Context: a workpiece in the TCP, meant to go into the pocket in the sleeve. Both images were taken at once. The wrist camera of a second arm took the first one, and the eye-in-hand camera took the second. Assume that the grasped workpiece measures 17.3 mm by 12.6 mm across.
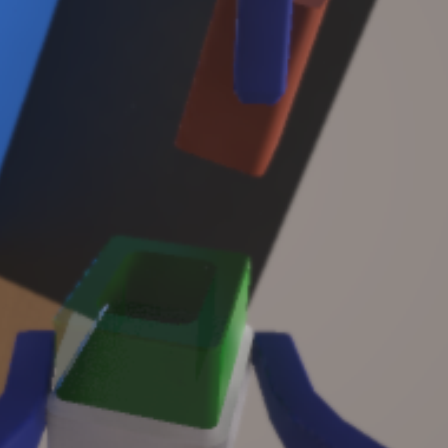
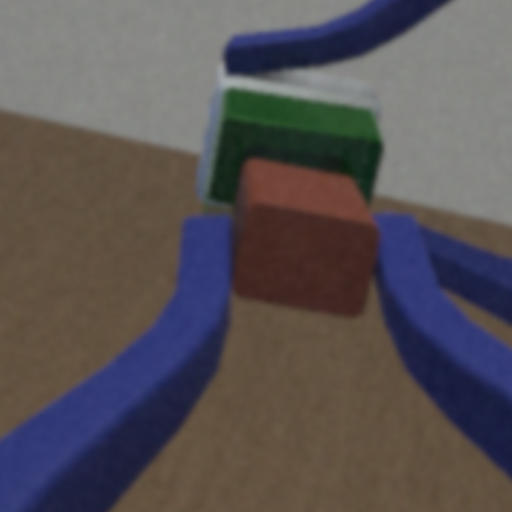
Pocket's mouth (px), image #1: [159, 284]
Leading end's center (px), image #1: [228, 143]
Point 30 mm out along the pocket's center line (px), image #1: [163, 95]
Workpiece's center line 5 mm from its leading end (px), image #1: [238, 111]
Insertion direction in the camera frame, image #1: [-0.01, 0.94, 0.34]
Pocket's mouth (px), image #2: [292, 189]
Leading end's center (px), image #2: [292, 208]
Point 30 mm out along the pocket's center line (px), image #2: [303, 290]
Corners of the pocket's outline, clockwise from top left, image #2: [244, 142], [356, 159], [338, 234], [229, 218]
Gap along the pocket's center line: 23 mm
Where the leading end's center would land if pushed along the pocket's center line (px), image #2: [285, 141]
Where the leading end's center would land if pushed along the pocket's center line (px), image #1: [220, 284]
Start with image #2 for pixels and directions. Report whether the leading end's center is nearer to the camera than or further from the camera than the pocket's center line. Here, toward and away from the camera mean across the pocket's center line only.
Nearer
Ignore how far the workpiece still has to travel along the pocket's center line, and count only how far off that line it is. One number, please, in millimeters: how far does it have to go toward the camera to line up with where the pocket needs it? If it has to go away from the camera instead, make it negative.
-9 mm
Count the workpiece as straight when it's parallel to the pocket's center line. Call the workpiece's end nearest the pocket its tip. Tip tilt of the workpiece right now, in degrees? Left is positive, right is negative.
+2°
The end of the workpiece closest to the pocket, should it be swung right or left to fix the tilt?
It should be swung right.
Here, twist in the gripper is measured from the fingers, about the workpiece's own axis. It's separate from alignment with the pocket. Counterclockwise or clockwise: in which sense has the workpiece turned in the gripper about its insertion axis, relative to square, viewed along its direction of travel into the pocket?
Clockwise
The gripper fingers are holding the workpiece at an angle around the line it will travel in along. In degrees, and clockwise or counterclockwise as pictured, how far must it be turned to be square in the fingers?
12 degrees, counterclockwise
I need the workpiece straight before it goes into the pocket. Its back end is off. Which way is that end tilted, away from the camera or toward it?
Toward the camera.
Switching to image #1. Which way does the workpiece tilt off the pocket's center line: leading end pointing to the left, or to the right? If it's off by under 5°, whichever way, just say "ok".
Left
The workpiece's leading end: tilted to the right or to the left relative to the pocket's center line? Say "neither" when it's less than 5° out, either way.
Left
